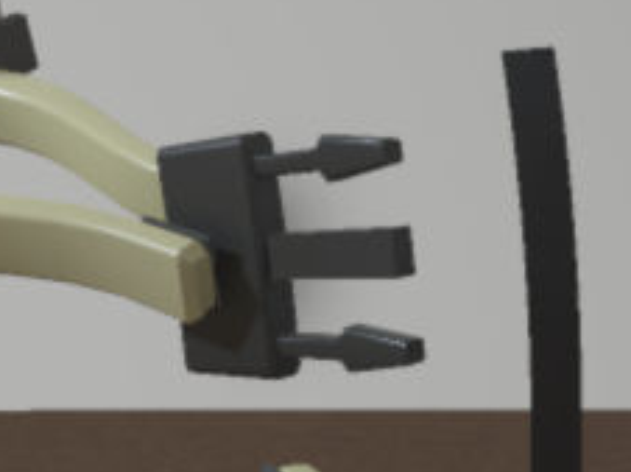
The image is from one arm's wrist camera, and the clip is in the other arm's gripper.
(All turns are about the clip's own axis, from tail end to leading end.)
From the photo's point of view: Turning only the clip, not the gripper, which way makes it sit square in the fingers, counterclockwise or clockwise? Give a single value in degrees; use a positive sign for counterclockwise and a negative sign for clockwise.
+18

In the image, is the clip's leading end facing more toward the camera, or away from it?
Toward
